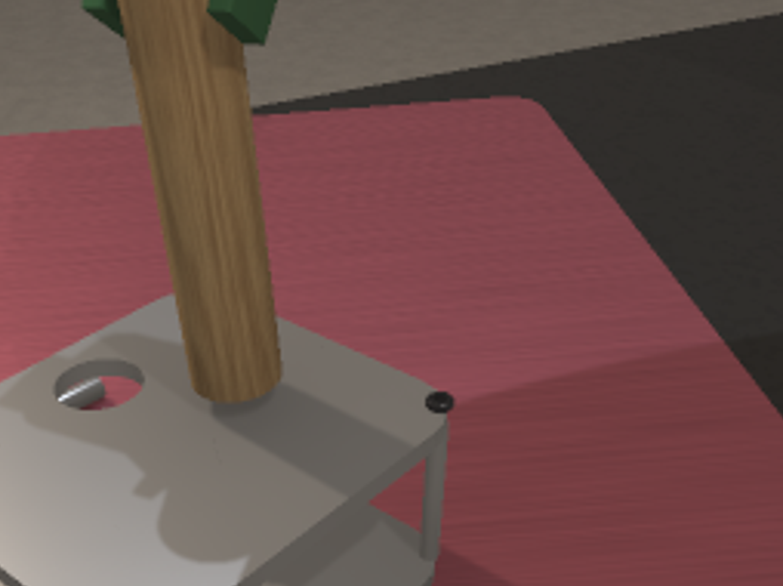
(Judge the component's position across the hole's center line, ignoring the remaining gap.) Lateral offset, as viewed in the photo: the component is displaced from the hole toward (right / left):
Right

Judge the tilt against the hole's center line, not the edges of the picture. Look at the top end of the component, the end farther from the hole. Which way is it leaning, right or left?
Left

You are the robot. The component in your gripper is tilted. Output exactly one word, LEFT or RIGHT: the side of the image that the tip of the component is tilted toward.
RIGHT

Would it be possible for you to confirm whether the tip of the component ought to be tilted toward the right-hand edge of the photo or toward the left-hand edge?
It ought to be tilted toward the left-hand edge.

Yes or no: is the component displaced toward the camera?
Yes
